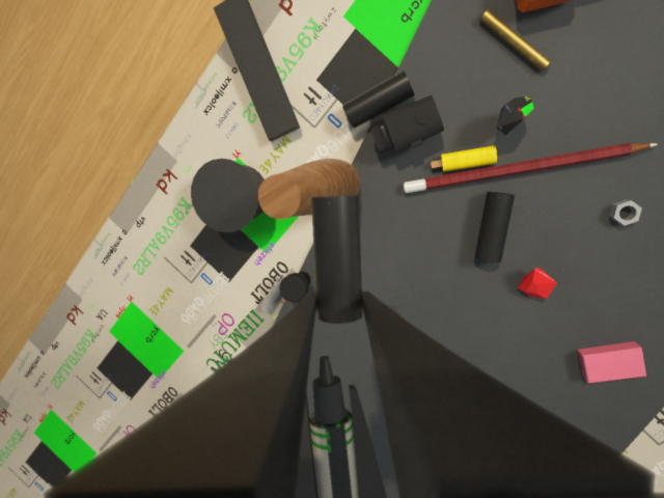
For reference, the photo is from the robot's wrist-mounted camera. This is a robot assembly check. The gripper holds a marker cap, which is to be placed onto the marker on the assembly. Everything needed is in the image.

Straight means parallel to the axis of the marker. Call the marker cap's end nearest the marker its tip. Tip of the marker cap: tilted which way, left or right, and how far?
3° to the left
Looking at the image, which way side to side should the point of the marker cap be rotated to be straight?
Right
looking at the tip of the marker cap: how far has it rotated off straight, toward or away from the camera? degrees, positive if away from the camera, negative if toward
+3°
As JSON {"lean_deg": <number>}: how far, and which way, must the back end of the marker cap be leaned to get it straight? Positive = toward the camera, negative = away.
{"lean_deg": -3}
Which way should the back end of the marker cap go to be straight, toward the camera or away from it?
Away from the camera, by 3°.
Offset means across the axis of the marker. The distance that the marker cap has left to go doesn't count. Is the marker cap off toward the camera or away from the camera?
away from the camera
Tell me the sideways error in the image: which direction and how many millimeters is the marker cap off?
Right, 6.9 mm
